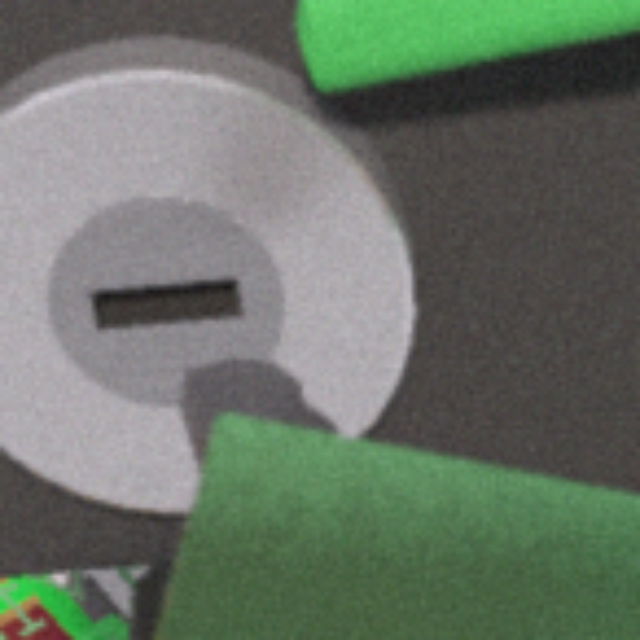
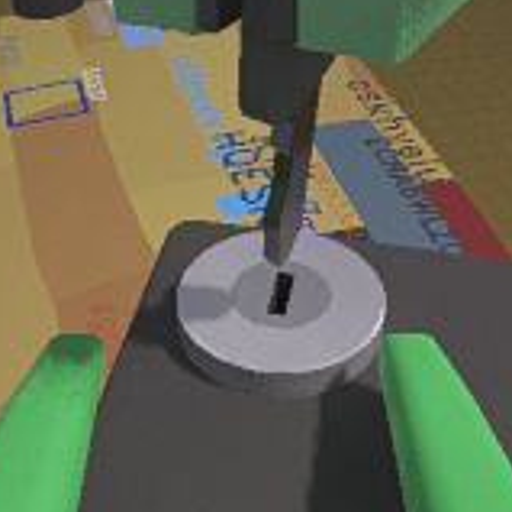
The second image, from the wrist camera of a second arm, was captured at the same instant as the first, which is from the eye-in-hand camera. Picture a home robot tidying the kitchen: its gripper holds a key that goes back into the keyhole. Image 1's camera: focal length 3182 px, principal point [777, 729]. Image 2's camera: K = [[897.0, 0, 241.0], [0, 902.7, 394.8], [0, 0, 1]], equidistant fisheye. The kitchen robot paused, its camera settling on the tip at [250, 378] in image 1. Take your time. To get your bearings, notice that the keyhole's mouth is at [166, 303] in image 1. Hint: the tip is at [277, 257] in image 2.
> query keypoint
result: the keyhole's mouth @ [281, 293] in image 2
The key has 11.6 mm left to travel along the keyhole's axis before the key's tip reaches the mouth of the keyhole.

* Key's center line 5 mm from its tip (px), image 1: [261, 409]
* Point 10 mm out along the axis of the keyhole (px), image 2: [282, 240]
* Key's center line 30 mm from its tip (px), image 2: [296, 86]
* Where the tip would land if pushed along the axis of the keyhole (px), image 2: [276, 320]
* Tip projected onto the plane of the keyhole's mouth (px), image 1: [256, 291]
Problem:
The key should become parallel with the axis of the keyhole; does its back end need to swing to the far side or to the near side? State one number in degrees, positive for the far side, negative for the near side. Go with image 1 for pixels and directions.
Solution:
7
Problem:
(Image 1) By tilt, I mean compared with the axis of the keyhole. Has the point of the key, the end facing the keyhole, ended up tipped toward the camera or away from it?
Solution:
Away from it
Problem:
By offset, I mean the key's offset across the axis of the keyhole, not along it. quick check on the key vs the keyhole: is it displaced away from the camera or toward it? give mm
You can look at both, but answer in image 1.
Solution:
toward the camera, 1.6 mm
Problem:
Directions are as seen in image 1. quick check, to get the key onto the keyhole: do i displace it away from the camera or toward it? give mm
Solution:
away from the camera, 1.6 mm
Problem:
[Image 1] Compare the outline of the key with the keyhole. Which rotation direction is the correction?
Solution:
Counterclockwise
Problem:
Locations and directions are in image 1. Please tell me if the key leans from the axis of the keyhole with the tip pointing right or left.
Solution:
Left
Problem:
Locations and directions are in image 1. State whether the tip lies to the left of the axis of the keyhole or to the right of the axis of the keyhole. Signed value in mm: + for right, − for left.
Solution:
5.5
